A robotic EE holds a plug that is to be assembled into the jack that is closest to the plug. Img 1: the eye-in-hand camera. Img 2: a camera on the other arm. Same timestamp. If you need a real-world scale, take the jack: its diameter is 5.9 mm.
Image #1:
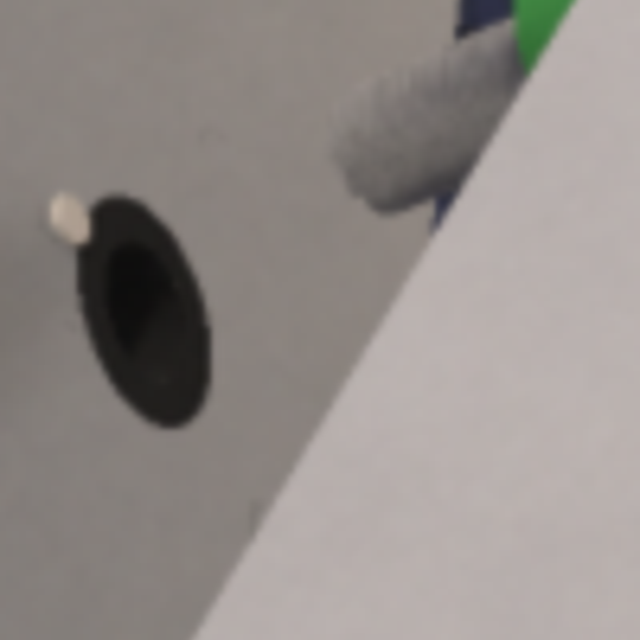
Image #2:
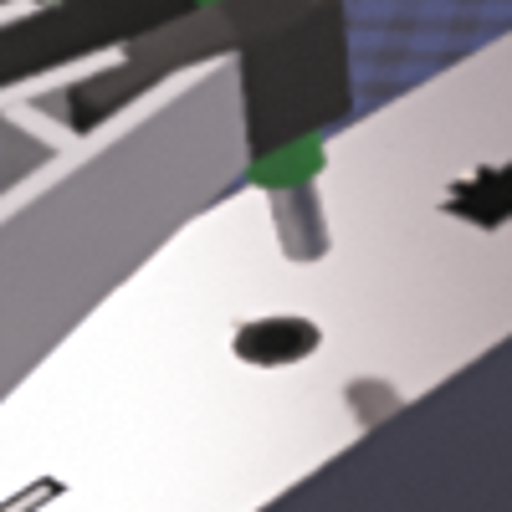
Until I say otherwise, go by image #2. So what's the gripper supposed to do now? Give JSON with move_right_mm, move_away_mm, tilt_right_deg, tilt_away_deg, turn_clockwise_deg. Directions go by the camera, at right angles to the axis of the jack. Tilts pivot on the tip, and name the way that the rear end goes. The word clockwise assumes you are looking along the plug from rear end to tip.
{"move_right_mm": -4.8, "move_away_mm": -2.8, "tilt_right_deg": 5, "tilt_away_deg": -3, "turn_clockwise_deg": 0}
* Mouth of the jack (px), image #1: (145, 311)
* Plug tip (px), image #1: (356, 159)
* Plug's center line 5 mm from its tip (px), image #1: (455, 116)
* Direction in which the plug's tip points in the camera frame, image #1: [-0.85, 0.40, 0.34]
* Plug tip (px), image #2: (308, 254)
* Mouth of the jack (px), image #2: (276, 340)
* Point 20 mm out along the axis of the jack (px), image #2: (251, 187)
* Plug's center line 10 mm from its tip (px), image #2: (288, 176)
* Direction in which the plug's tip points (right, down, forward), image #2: [0.10, 0.82, 0.56]
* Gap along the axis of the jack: 9 mm
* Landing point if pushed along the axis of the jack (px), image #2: (318, 319)
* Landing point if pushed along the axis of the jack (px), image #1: (175, 224)
